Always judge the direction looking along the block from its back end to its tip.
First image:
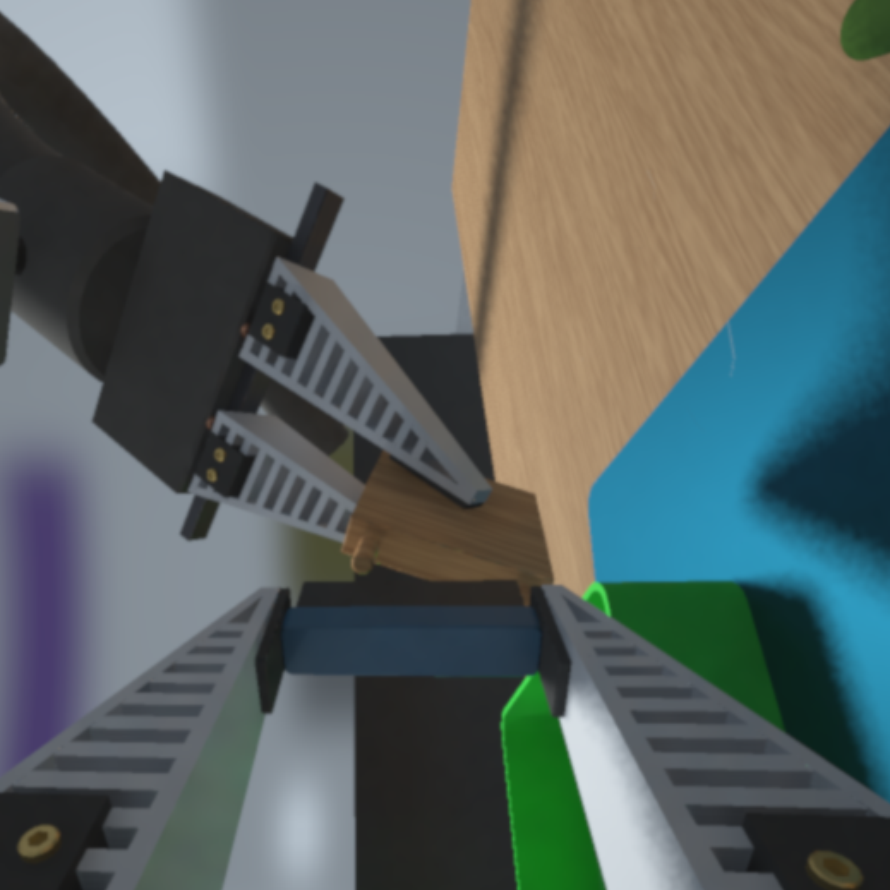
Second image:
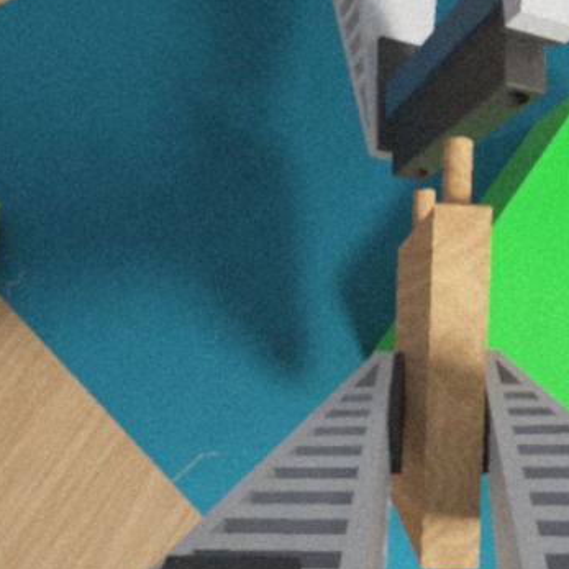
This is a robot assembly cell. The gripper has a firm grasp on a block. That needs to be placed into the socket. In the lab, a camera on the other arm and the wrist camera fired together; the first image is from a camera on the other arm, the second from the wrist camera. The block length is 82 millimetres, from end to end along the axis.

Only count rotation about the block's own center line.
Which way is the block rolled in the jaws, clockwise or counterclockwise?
Clockwise
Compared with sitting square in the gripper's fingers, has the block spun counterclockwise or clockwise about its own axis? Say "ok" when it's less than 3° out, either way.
Clockwise
